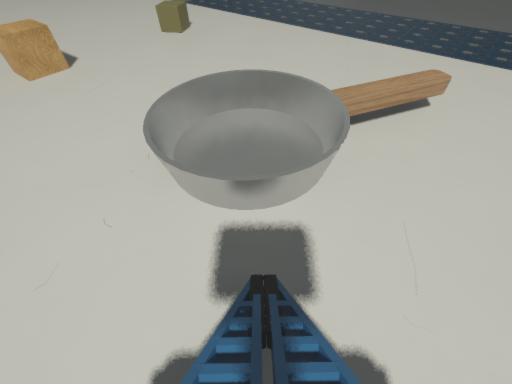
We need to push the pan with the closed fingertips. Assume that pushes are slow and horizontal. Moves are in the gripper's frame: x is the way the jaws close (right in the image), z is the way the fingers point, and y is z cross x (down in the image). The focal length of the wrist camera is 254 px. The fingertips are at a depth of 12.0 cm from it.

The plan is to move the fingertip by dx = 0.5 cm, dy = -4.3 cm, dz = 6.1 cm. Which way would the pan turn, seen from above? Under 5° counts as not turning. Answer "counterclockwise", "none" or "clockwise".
none
